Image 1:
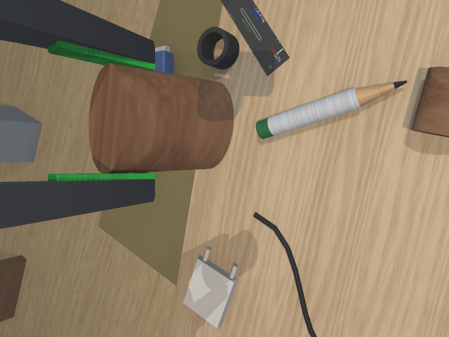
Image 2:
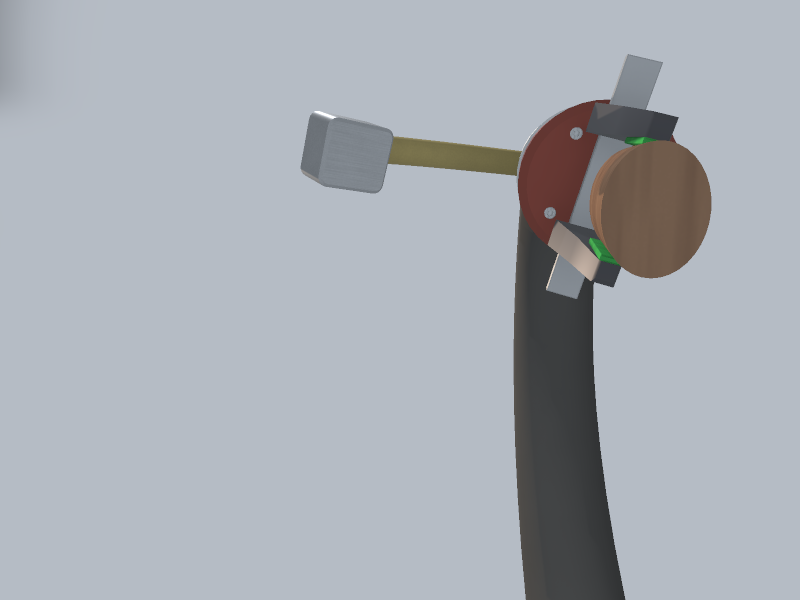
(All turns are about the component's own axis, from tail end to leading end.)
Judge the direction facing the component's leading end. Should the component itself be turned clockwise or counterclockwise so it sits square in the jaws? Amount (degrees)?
17° clockwise
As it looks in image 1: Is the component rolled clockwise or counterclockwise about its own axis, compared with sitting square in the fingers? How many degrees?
17° clockwise
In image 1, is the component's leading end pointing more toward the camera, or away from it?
Away
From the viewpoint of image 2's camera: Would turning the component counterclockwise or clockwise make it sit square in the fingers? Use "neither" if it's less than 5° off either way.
Clockwise
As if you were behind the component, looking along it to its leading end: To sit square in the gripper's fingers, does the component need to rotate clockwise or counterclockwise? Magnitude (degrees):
17° counterclockwise
